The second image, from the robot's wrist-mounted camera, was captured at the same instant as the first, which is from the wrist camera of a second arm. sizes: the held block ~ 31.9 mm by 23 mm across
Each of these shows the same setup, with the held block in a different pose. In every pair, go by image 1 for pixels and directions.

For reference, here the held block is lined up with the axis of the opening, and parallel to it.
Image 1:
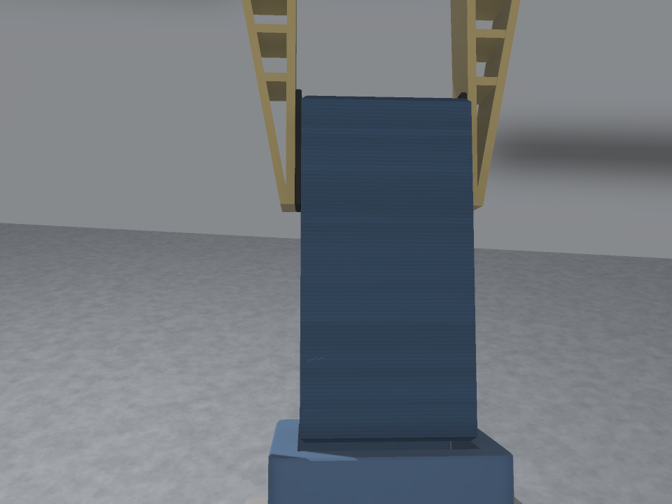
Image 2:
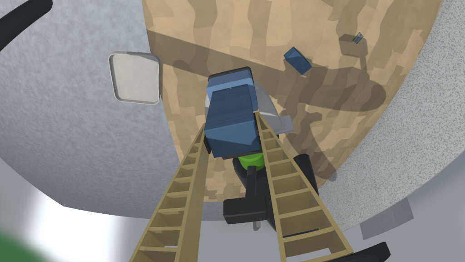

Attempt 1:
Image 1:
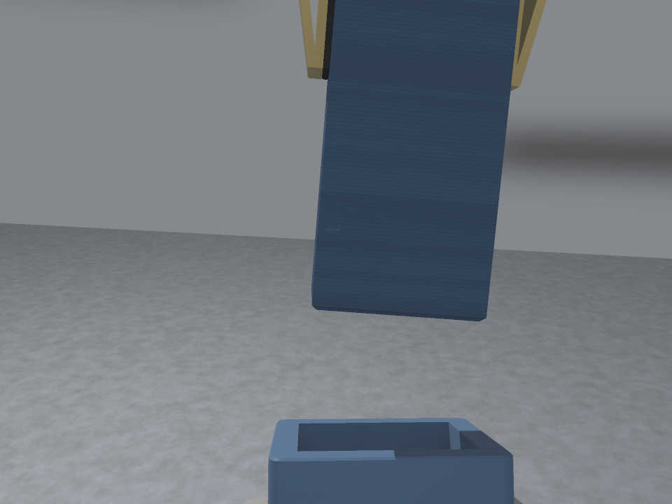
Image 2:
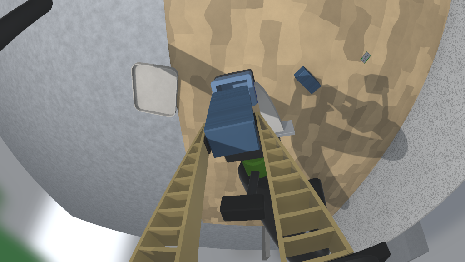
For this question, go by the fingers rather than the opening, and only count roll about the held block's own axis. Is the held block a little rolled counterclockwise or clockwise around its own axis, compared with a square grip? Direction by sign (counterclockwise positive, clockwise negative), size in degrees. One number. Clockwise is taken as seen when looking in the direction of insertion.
0
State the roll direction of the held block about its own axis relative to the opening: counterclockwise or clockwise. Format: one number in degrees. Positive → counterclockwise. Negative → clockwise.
0
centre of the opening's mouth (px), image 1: (381, 435)
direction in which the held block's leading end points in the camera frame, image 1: [-0.08, 0.99, 0.09]
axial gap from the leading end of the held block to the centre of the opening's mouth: 25.5 mm

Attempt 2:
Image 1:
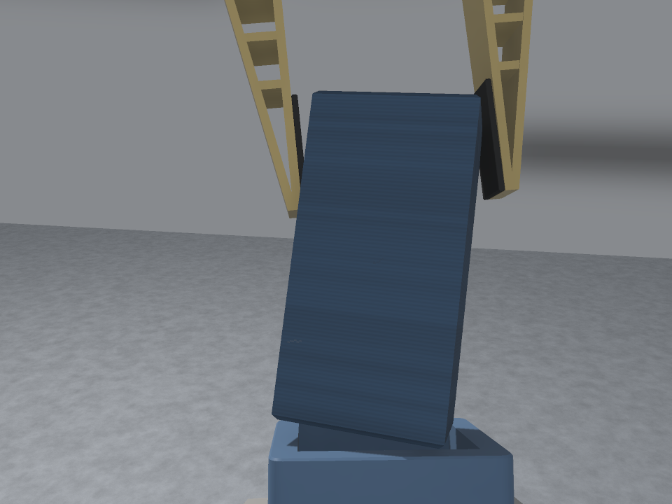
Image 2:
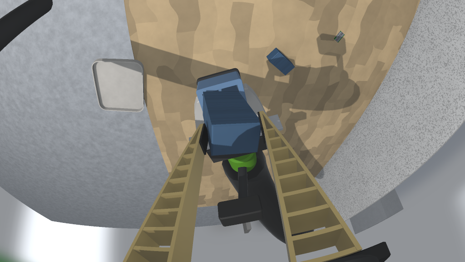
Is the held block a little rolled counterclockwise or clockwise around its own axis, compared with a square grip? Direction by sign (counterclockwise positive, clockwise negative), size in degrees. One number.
-18
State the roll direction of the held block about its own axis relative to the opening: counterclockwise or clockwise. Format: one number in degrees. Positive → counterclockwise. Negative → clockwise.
-18
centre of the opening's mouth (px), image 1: (381, 435)
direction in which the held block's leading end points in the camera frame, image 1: [-0.12, 0.99, -0.08]
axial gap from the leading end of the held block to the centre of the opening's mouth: 2.2 mm

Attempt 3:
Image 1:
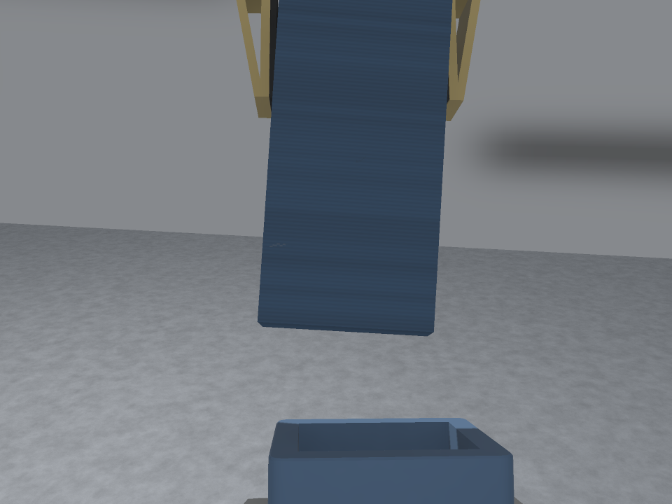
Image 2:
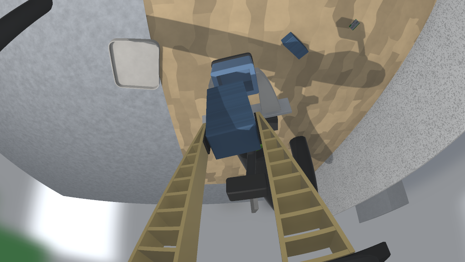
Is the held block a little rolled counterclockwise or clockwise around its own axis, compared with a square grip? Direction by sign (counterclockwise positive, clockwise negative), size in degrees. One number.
0
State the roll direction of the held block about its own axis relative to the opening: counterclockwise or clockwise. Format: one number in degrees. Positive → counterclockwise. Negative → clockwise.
0
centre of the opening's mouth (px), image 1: (381, 435)
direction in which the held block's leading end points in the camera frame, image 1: [-0.06, 1.00, -0.04]
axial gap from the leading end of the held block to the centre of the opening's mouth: 21.3 mm
